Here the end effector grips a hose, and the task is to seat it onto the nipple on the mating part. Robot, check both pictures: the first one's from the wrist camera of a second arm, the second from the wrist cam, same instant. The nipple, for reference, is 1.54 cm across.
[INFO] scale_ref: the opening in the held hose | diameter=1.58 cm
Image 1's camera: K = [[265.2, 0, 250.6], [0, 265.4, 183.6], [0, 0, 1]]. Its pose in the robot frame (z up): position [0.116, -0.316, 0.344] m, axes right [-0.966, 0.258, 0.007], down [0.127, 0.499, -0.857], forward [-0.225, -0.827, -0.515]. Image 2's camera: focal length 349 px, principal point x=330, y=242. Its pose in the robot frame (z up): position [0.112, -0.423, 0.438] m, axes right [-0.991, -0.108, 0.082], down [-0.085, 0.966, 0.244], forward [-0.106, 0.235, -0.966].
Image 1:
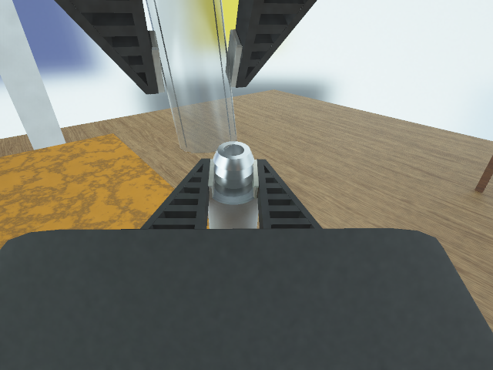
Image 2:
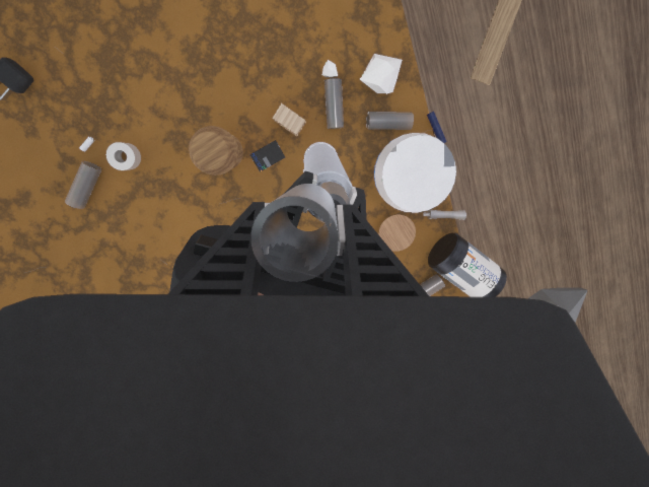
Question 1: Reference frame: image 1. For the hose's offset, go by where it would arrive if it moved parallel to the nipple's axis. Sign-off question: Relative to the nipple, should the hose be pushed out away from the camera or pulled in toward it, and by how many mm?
Out away from the camera, 1 mm

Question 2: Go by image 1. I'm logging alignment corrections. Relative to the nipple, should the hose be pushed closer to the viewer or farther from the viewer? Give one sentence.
It should be pushed farther from the viewer.

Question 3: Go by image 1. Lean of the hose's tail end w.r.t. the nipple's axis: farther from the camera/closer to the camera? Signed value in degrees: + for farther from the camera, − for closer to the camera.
9

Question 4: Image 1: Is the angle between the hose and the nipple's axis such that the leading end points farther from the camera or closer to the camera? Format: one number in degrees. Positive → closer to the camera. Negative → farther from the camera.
9

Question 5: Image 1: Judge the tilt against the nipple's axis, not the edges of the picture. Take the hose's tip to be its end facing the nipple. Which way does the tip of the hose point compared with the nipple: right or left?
Right
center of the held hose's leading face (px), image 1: x=208, y=141
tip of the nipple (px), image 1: x=233, y=149
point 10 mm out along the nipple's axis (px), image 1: x=234, y=124
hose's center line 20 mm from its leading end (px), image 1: x=198, y=80
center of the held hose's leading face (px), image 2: x=308, y=210
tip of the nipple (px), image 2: x=331, y=208
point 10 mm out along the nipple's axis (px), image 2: x=333, y=217
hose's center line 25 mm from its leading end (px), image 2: x=303, y=221
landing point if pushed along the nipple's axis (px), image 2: x=308, y=206
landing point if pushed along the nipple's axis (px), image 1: x=209, y=152
